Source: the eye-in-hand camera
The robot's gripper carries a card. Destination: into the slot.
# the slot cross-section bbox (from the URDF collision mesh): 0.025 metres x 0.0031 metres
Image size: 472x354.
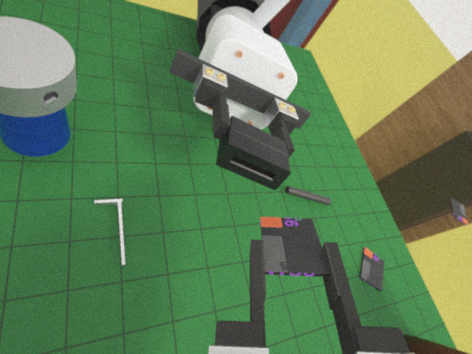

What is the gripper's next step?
Tilt the card's back end 2 degrees left and 12 degrees away from the camera, pivoting on its leading end. Twist it 27 degrees clockwise, as seen from its back end. Shift the card 14 mm left and 9 mm toward the camera. Then slide it straight in.

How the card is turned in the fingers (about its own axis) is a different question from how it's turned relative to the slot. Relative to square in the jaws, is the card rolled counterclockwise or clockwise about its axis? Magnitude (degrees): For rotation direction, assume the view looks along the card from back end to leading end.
0 degrees

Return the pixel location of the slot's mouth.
[253, 168]

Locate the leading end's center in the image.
[285, 219]

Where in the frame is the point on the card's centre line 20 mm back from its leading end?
[292, 250]

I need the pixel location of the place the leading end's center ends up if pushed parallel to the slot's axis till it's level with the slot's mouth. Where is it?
[281, 180]

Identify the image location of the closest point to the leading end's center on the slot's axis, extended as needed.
[254, 207]
